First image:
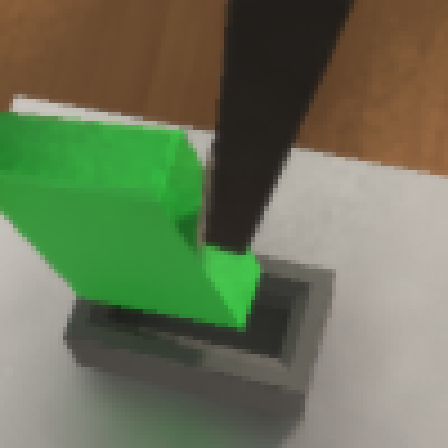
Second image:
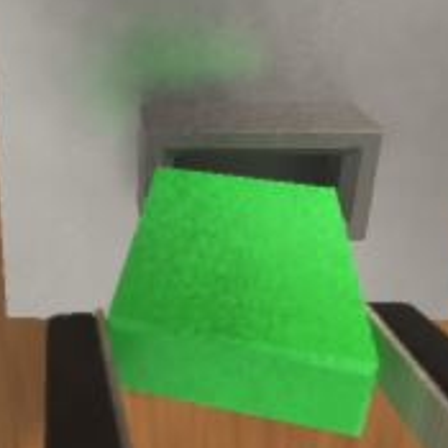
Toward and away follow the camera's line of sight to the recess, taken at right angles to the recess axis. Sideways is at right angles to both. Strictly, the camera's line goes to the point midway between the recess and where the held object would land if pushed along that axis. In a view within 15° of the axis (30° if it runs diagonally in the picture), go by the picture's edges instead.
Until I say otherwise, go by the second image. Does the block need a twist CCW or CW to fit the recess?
It needs a 2° twist CCW.

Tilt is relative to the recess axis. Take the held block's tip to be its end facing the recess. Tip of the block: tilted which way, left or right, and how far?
12° to the right

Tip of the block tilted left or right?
Right

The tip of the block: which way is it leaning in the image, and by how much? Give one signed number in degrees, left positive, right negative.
-12°

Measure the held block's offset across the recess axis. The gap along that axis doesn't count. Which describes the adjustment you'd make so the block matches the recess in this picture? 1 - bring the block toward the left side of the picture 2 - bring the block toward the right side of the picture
2

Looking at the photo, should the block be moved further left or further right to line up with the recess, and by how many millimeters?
Further right, 3.5 mm
